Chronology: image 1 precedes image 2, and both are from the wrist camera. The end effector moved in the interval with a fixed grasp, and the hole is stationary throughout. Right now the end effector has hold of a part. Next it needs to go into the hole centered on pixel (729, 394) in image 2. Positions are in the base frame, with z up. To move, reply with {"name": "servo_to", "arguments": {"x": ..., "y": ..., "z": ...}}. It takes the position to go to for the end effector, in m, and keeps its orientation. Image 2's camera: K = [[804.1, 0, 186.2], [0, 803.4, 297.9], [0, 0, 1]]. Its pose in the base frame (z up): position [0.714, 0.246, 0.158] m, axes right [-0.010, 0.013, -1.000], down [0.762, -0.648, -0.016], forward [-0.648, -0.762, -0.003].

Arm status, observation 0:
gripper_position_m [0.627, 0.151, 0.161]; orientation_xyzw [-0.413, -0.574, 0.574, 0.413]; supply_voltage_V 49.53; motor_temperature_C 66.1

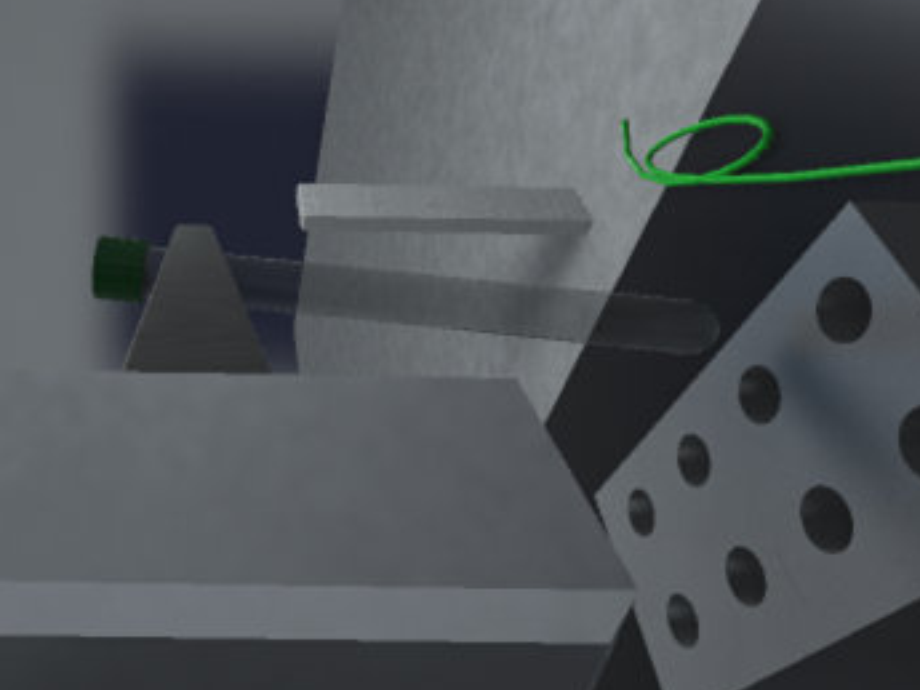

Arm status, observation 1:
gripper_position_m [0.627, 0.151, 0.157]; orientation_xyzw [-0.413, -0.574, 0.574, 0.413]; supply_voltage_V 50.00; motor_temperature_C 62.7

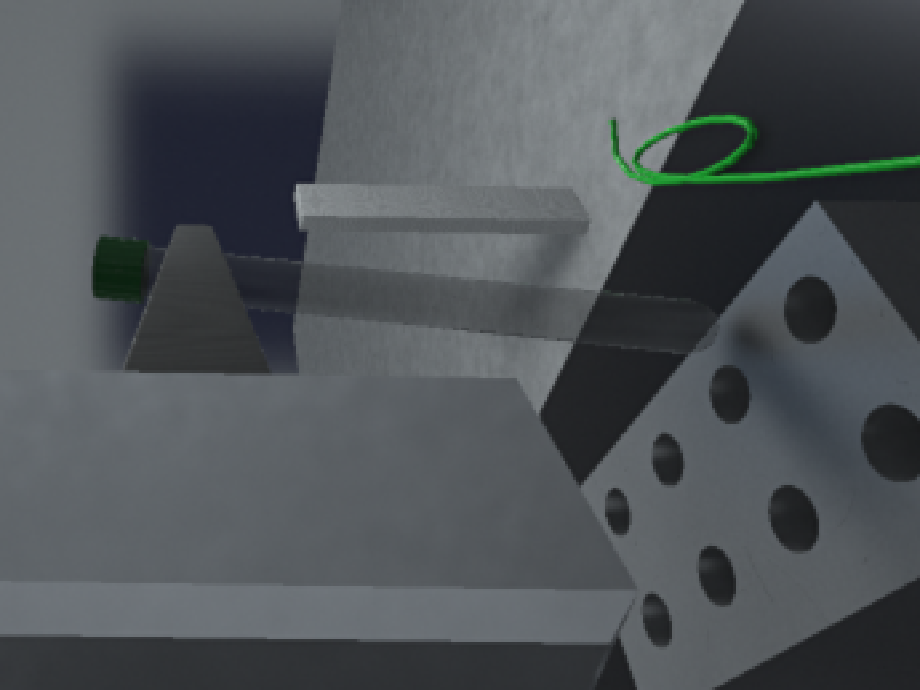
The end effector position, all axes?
[0.627, 0.151, 0.157]

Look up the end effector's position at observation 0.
[0.627, 0.151, 0.161]

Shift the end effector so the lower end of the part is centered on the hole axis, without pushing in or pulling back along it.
{"name": "servo_to", "arguments": {"x": 0.635, "y": 0.145, "z": 0.157}}
